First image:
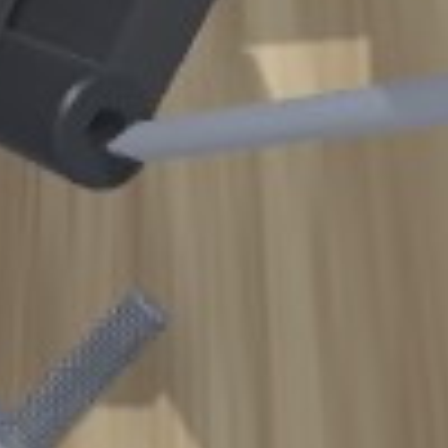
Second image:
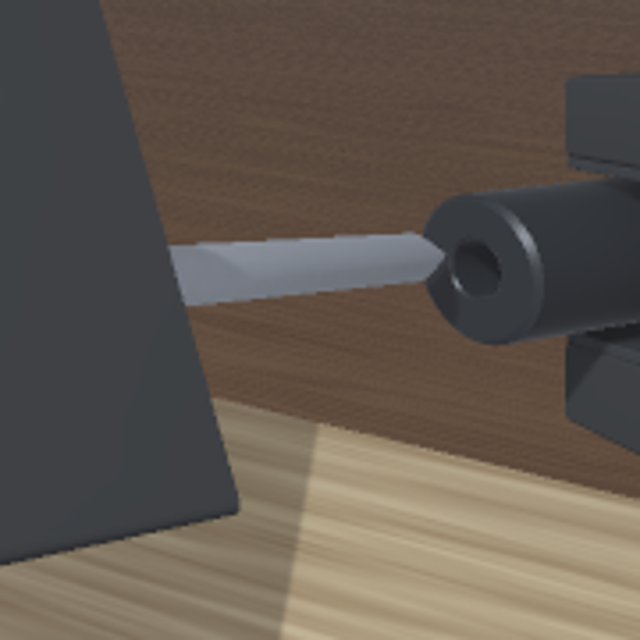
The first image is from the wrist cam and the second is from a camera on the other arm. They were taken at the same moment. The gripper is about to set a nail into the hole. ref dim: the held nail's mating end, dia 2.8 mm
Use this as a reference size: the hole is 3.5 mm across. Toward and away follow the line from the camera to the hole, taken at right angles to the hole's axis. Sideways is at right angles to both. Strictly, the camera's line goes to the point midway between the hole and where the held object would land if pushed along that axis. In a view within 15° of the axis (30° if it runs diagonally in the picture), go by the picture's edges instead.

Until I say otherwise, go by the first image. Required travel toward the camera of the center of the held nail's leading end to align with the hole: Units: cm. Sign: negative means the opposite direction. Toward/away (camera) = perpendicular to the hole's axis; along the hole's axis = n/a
-0.08

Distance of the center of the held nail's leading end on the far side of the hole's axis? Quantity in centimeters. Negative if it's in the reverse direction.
-0.08

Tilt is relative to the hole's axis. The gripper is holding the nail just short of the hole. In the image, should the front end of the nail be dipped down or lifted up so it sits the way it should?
up

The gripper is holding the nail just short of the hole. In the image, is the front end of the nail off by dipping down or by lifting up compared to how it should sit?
down
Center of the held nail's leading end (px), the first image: (108, 147)
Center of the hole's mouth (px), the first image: (108, 132)
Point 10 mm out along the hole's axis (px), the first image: (200, 172)
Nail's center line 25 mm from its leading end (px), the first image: (360, 111)
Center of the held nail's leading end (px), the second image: (442, 255)
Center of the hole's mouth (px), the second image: (474, 269)
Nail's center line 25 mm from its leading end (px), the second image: (226, 272)
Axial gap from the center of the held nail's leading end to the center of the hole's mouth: 0.15 cm
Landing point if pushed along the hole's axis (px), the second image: (460, 252)
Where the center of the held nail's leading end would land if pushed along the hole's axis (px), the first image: (95, 141)
